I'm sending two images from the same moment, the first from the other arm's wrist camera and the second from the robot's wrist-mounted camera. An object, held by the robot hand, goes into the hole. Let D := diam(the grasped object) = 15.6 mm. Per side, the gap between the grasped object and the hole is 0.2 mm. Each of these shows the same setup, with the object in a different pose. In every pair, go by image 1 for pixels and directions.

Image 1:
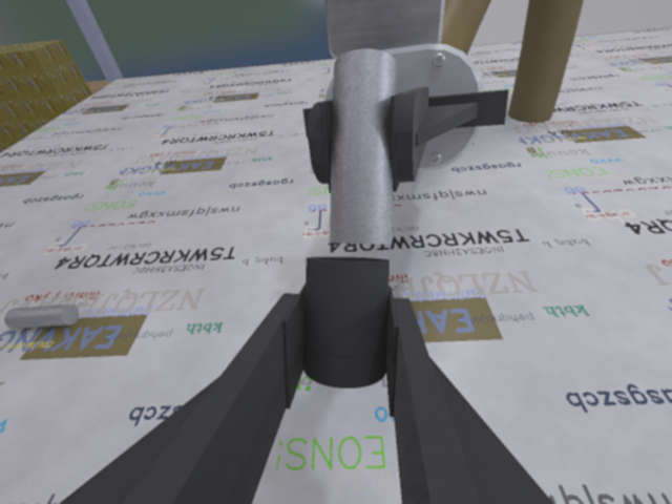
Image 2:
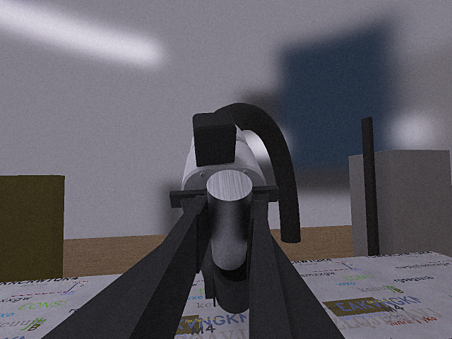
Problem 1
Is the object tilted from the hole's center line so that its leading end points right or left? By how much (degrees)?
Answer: 0.0°
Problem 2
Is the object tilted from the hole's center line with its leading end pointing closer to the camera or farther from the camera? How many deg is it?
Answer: 0.0°
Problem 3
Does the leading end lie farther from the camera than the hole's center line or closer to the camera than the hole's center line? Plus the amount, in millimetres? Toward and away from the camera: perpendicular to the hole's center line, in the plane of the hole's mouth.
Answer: 2.9 mm closer
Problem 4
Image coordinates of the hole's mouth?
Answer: [347, 258]
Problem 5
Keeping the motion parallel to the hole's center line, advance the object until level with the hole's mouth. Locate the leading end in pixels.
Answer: [359, 259]

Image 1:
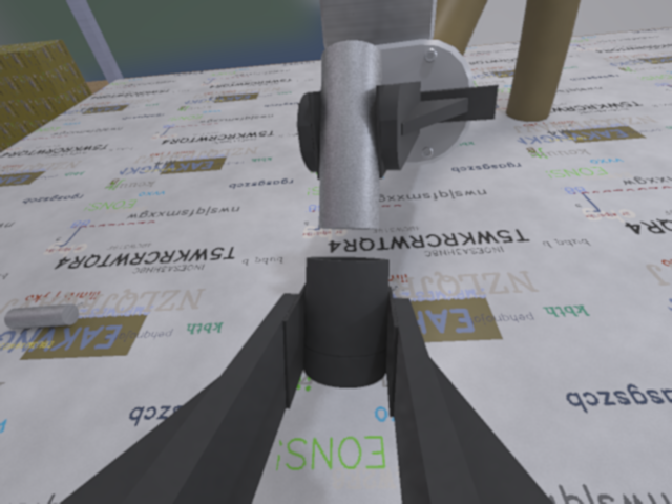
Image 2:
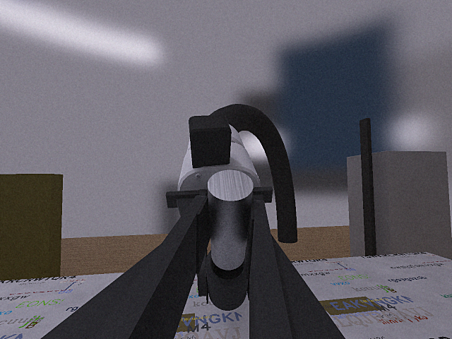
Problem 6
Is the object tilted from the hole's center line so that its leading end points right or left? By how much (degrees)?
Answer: 0.5° right
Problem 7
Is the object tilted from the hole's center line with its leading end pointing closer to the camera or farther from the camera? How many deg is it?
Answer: 0.1° closer
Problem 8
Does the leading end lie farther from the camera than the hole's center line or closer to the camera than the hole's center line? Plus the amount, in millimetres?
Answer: 0.1 mm farther
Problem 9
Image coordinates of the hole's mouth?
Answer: [347, 258]
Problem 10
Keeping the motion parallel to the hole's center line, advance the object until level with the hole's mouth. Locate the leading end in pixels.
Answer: [347, 258]

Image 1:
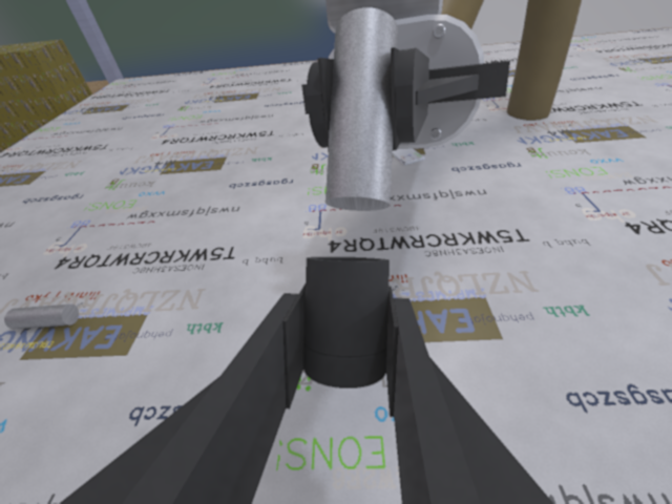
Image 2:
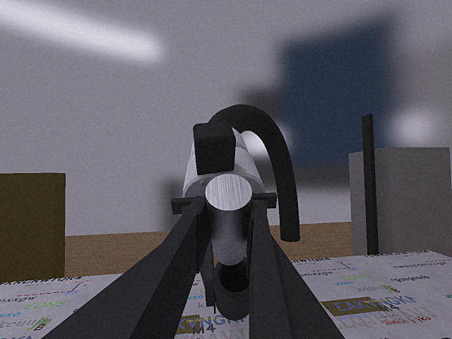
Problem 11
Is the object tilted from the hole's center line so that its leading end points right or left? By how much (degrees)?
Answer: 1.5° left
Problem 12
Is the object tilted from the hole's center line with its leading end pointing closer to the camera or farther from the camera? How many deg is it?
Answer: 6.1° closer
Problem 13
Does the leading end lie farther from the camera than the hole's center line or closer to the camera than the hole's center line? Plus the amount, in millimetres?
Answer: 6.2 mm closer
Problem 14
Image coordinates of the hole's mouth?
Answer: [347, 258]
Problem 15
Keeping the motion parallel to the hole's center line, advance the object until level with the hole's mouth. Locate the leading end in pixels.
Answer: [355, 260]

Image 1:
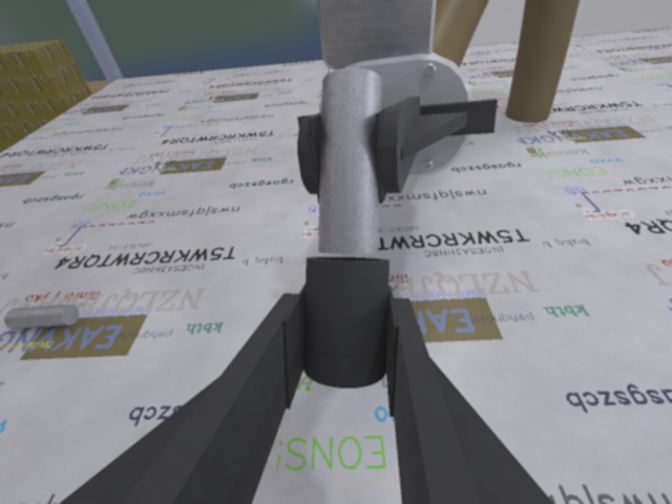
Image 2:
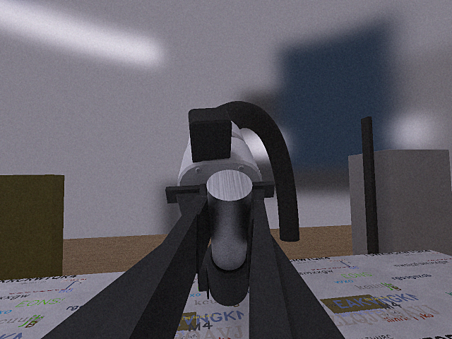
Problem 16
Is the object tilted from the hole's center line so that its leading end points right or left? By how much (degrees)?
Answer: 0.0°
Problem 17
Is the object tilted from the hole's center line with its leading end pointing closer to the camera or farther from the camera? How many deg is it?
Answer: 0.0°
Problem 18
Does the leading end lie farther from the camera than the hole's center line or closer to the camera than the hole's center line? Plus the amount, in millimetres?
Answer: 0.0 mm
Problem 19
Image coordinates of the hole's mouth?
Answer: [347, 258]
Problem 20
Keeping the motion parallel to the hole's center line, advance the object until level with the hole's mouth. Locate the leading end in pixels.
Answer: [347, 258]

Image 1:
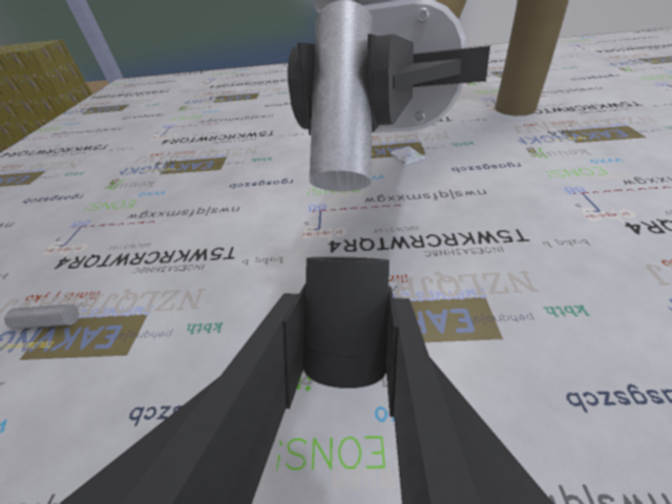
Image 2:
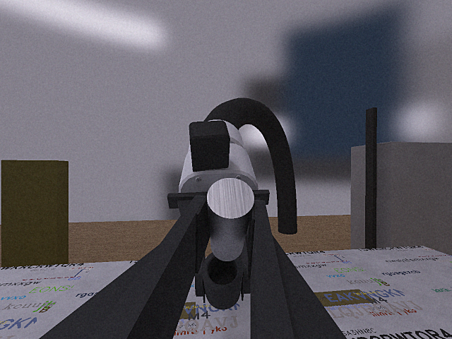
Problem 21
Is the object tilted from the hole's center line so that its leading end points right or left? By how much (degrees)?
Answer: 0.0°
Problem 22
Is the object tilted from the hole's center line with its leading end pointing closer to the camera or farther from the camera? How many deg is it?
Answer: 9.5° closer
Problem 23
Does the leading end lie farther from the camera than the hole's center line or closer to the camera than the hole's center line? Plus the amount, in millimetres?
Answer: 2.6 mm closer
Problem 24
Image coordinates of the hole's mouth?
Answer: [347, 258]
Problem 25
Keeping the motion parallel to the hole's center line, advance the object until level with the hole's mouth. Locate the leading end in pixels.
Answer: [337, 259]
